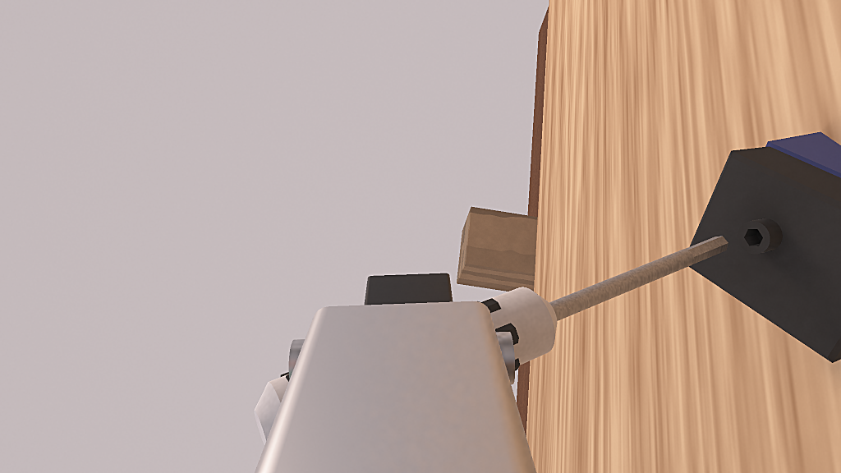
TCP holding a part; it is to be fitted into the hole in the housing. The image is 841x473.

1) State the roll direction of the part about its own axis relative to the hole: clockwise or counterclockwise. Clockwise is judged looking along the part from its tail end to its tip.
counterclockwise
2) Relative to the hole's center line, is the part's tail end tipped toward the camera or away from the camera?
away
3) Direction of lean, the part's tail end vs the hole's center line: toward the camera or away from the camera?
away
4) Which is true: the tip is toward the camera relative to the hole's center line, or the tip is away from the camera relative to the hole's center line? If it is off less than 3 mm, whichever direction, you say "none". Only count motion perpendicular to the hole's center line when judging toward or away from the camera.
away
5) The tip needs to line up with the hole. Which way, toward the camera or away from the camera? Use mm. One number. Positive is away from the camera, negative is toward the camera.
-3.7
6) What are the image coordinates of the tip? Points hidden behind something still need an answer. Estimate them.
[721, 243]
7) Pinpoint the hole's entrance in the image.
[753, 237]
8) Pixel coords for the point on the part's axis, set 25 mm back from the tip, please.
[629, 280]
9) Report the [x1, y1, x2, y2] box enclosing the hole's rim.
[744, 229, 762, 246]
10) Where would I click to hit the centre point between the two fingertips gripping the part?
[412, 356]
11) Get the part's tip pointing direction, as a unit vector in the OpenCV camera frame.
[0.87, -0.27, 0.41]
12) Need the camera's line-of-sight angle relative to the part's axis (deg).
41°
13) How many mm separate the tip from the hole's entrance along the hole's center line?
4.7 mm
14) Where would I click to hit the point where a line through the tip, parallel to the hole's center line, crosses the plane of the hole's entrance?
[736, 239]
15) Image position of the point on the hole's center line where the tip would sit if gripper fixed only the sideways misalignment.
[738, 240]
